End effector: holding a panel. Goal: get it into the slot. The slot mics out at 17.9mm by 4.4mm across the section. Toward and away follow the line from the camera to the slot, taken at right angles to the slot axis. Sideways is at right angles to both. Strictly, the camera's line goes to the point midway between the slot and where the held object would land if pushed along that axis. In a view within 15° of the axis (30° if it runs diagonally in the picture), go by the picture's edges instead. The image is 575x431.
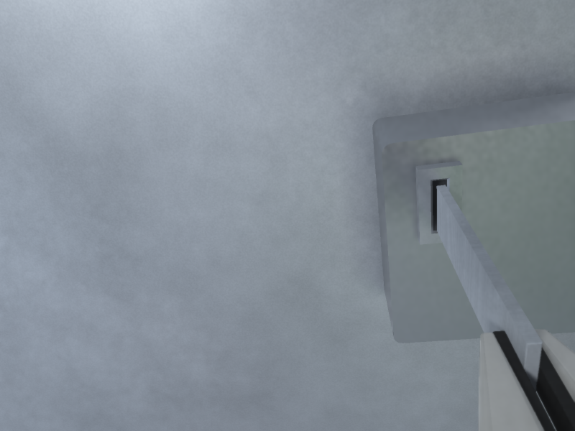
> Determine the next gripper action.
It's lined up and straight, so push it straight in.
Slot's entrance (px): x=440, y=206
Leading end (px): x=441, y=208
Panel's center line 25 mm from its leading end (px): x=462, y=249
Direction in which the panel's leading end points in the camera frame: [0.08, -0.45, 0.89]
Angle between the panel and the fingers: 2°
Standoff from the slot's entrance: 1.1 mm
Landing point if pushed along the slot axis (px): x=440, y=206
